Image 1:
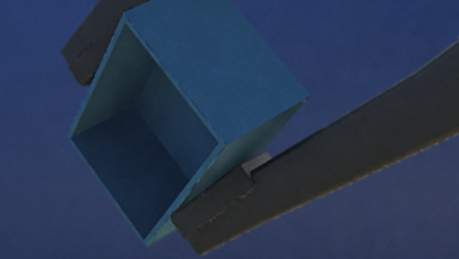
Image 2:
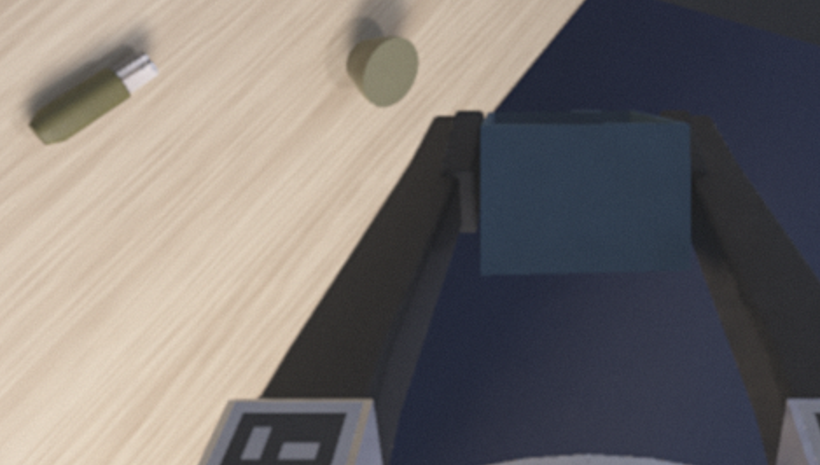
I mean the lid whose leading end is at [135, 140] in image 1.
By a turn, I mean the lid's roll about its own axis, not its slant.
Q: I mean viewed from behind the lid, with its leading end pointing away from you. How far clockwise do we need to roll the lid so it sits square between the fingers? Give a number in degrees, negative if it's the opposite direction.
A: -4
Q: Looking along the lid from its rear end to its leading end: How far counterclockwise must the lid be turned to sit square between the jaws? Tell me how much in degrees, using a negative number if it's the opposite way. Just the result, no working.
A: 4
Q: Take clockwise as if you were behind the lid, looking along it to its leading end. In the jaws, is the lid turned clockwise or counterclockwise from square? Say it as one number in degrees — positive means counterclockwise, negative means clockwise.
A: -4
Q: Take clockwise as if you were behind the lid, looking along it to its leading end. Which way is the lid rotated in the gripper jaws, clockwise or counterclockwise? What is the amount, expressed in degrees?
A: 4° clockwise
